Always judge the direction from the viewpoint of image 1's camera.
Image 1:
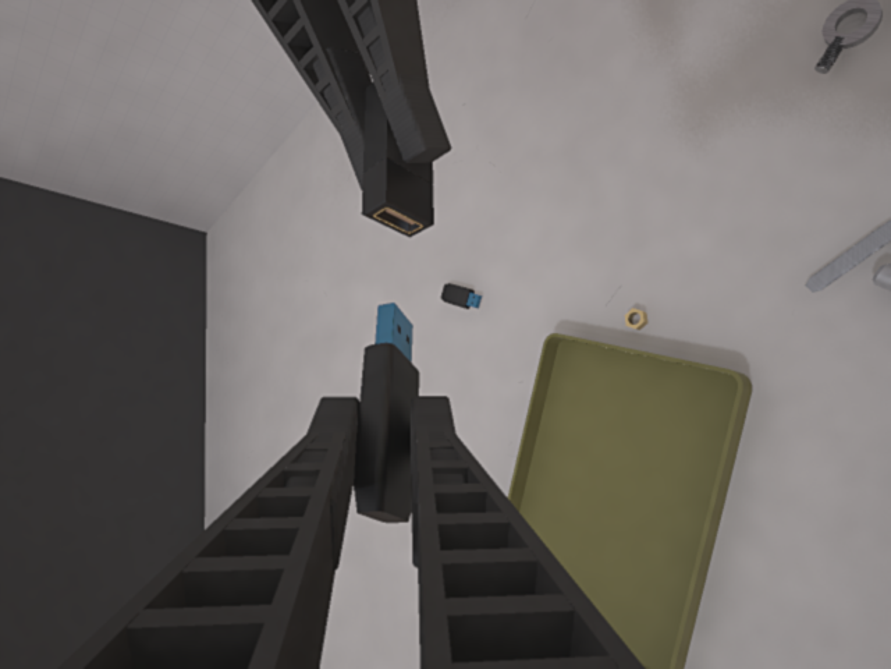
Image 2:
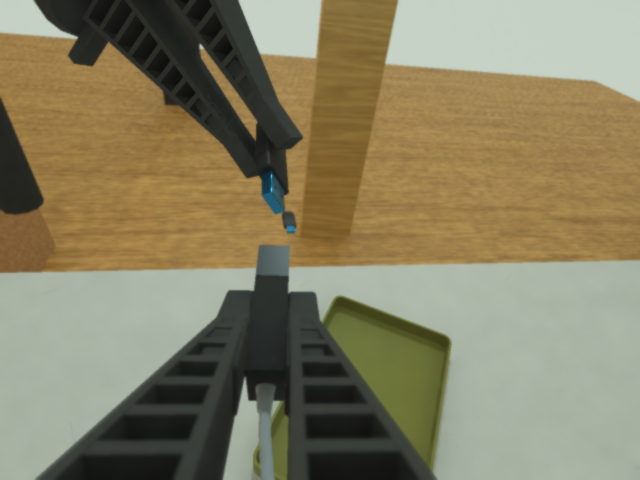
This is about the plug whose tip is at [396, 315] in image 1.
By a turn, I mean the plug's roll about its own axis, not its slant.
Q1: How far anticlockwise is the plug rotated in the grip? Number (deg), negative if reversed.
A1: +22

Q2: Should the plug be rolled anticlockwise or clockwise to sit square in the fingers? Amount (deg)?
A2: clockwise, 22°

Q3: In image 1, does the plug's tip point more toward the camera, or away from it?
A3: away
